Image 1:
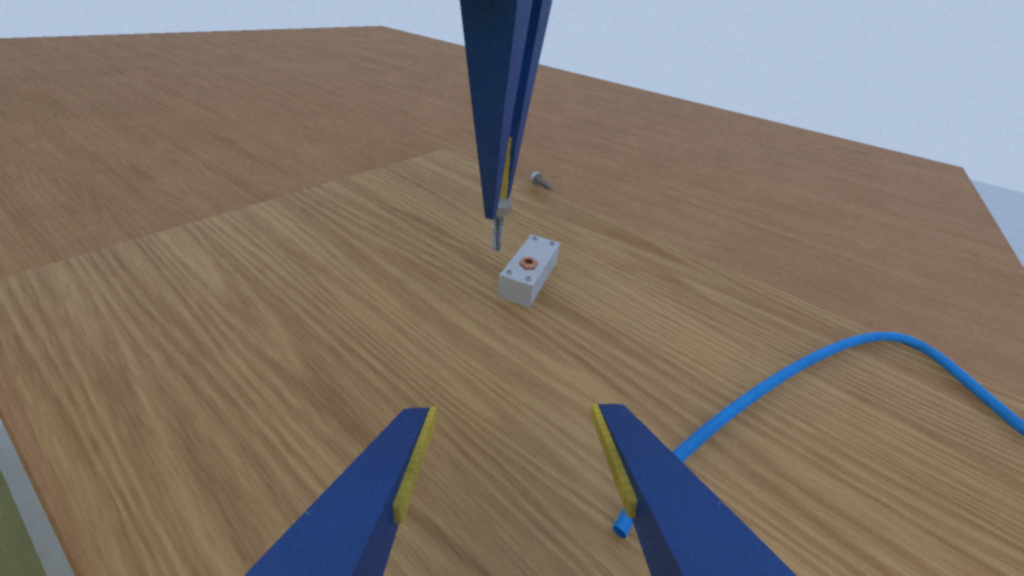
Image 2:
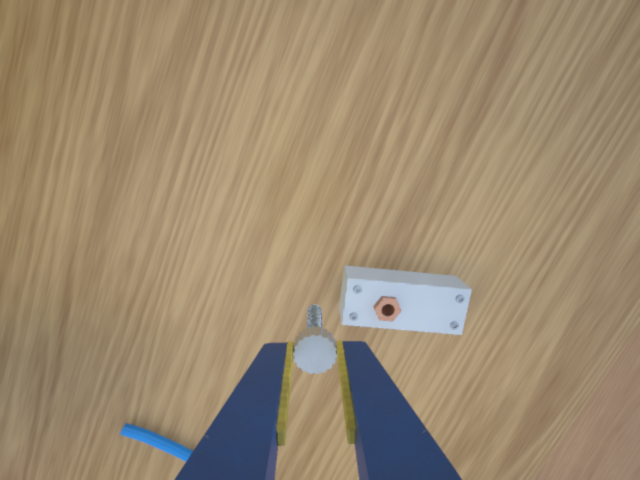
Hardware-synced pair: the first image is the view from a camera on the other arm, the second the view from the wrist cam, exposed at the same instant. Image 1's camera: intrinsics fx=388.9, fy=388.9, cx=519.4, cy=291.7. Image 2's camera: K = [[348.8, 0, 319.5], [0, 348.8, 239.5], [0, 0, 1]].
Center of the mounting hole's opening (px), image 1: [528, 261]
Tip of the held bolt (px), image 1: [496, 249]
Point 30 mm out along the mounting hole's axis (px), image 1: [533, 226]
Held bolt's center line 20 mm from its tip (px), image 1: [498, 221]
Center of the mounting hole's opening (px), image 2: [388, 310]
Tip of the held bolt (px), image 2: [314, 310]
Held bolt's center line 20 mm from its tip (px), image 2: [314, 334]
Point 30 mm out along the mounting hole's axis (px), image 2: [402, 340]
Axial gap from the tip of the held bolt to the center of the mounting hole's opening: 30 mm
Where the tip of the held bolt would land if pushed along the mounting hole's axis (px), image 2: [314, 284]
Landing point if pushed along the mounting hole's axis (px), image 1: [494, 285]
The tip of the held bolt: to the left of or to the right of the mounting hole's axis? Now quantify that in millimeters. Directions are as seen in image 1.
Left, 23 mm
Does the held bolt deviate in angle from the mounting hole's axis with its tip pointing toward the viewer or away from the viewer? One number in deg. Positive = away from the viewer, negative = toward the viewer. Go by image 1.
0.0
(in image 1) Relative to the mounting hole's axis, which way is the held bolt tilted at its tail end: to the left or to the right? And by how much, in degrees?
0.0°
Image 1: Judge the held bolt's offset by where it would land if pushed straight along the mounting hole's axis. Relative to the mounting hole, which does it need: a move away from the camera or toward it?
away
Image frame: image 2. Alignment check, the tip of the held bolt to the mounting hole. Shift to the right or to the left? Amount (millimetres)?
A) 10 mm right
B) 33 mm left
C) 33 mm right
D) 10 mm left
C
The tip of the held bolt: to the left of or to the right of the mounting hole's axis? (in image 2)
Left
